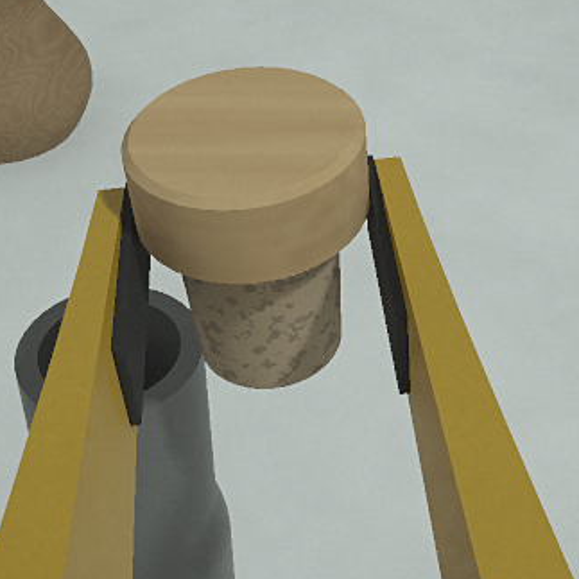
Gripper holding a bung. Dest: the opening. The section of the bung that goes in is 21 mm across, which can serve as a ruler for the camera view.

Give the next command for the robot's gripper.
Tilt the bung's upper end 4 deg to the right, pivoting on its tip. Shift the bung 23.2 mm to the left and 16.1 mm away from the viewer. Then slide it straight in.
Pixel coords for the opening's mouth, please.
(109, 348)
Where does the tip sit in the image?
(271, 335)
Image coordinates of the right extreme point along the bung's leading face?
(340, 323)
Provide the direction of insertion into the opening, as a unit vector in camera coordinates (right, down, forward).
[0.00, 0.83, 0.56]
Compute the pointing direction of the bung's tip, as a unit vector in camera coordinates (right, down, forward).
[0.07, 0.82, 0.57]
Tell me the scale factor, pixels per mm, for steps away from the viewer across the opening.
4.6
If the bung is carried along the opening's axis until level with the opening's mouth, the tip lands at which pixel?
(273, 407)
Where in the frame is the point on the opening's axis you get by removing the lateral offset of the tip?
(98, 277)
